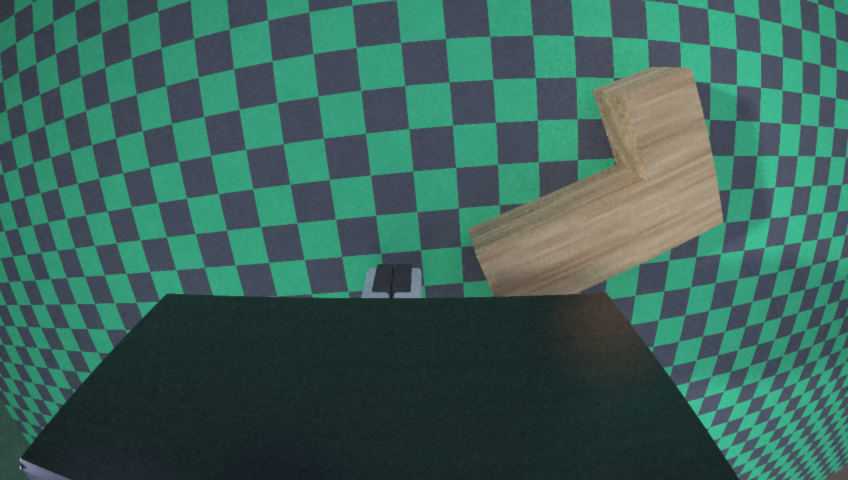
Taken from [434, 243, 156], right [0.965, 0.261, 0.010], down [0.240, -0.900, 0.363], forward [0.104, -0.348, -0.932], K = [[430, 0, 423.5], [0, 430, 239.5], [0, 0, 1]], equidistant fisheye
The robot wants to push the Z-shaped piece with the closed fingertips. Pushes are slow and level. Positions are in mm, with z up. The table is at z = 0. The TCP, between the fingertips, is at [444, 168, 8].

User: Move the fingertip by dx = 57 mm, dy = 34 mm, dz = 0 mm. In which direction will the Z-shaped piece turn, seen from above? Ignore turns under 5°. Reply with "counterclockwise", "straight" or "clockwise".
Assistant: straight

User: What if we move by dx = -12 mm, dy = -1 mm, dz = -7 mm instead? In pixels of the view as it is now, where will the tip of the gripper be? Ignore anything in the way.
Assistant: [366, 270]
